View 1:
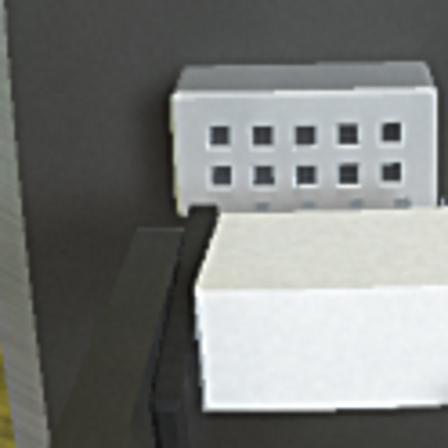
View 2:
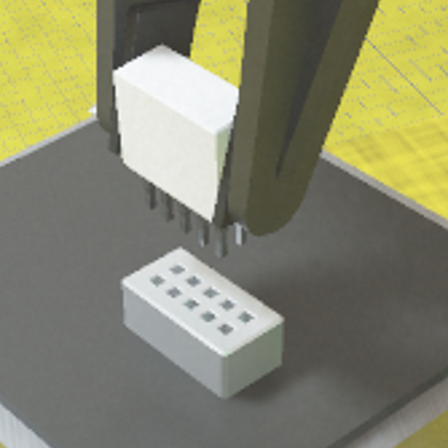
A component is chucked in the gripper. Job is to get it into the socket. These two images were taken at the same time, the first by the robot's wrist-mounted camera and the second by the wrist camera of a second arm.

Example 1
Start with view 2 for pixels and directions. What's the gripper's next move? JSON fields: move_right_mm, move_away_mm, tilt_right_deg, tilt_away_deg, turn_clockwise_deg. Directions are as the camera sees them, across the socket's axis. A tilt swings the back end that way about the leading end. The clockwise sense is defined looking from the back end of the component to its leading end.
{"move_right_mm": 0.5, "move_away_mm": -4.6, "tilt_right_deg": 2, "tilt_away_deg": 4, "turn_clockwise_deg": 1}
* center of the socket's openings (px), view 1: (305, 156)
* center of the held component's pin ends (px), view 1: (357, 227)
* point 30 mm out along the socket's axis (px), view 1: (302, 336)
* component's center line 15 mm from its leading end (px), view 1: (357, 308)
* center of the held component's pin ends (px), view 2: (195, 224)
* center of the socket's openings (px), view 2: (201, 297)
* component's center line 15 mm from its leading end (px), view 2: (190, 129)
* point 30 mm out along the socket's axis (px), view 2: (197, 99)
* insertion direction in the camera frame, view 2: [0.06, 0.66, 0.75]
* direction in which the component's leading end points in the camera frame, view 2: [0.09, 0.61, 0.79]
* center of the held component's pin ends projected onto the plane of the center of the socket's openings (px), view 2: (196, 276)
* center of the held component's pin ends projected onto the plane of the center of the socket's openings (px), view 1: (353, 184)
